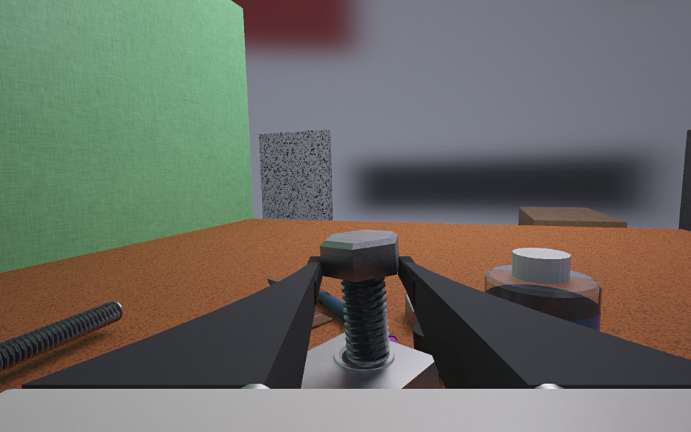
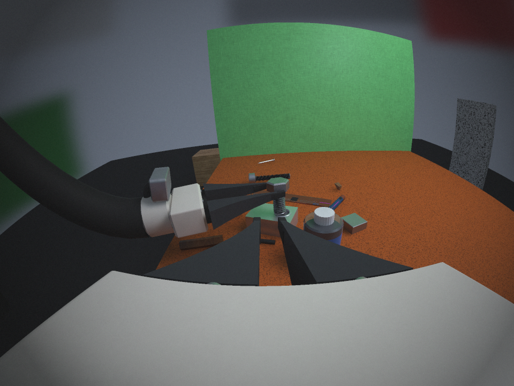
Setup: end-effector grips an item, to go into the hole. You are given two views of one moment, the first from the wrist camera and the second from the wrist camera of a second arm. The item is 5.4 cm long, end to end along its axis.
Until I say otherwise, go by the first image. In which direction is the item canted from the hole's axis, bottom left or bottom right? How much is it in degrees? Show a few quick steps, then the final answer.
Bottom at (368, 354)
50 mm back along its center line: (360, 245)
If it were straight, that would be at (366, 244)
The difference has a component of 6.4 px left
At about 2.32 px/mm, that's 6.4 / 2.32 = 2.8 mm
Its back end leans asin(2.8 / 50) = 3° that way, so its bottom points right
Answer: right, 3°

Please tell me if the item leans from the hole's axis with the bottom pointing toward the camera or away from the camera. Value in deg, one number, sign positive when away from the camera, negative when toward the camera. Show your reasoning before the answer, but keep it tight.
Bottom at (368, 354)
50 mm back along its center line: (360, 245)
If it were straight, that would be at (366, 244)
The difference has a component of 0.1 px toward the camera
At about 0.46 px/mm, that's 0.1 / 0.46 = 0.2 mm
Its back end leans asin(0.2 / 50) = 0° that way
Answer: 0

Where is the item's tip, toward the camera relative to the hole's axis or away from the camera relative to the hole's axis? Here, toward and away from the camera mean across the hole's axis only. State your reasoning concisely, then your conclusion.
The first image: bottom at (368, 354), hole at (363, 353)
The second image: bottom at (279, 211), hole at (282, 211)
Let g be the gap along the axis, d the offset away from the first image's camera, and s the offset to the right in the first image
s ≈ 2.1 mm
In the first image it looks -0.5 mm out along the axis: 0.89 g + 0.46 d = -0.5
In the second image it looks -4.7 mm across the axis (right is positive): 0.93 d + 0.36 s = -4.7
Solving: g = 2.5 mm, d = -5.9 mm
Answer: toward
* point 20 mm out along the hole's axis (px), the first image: (363, 312)
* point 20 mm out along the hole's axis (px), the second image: (282, 201)
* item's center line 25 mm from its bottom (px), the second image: (278, 197)
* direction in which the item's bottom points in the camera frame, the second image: [0.10, 0.92, 0.38]
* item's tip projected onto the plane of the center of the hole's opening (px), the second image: (279, 213)
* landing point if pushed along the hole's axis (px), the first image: (368, 359)
